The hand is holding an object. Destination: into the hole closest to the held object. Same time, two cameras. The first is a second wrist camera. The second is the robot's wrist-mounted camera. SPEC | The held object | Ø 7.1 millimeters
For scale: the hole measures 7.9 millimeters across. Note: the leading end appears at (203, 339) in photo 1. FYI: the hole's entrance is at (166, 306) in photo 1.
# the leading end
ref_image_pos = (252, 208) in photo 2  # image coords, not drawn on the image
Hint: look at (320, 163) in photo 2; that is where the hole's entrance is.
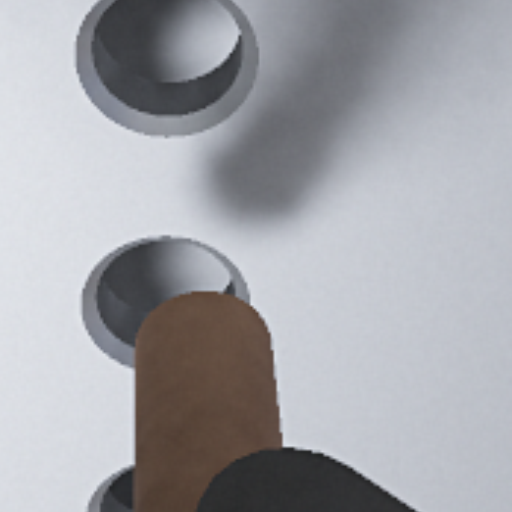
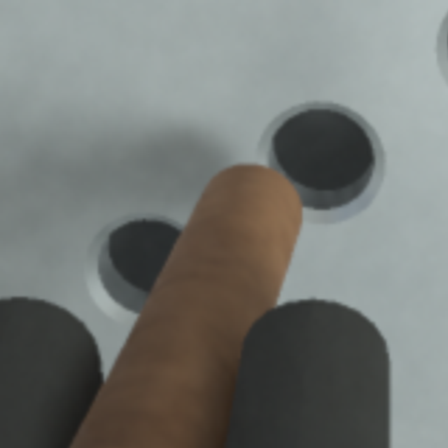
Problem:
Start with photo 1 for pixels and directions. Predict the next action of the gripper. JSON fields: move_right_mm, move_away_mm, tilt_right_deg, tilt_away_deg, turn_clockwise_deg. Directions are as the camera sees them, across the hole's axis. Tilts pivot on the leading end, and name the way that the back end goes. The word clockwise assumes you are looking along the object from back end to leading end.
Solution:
{"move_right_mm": -2.0, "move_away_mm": 3.6, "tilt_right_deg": -2, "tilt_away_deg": 2, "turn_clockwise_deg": 0}
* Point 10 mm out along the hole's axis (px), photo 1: (162, 418)
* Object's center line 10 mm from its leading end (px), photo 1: (209, 457)
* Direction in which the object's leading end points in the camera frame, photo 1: [-0.12, -0.48, 0.87]
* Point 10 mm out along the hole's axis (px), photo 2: (310, 216)
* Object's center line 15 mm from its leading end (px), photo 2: (212, 305)
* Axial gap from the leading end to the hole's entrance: 8.0 mm
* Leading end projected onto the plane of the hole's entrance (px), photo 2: (264, 166)
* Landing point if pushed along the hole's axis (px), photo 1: (203, 254)
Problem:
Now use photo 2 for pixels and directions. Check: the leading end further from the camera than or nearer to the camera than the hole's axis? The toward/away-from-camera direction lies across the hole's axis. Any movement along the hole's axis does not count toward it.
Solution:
Further
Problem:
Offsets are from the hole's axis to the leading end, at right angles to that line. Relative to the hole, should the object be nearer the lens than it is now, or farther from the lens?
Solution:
Nearer
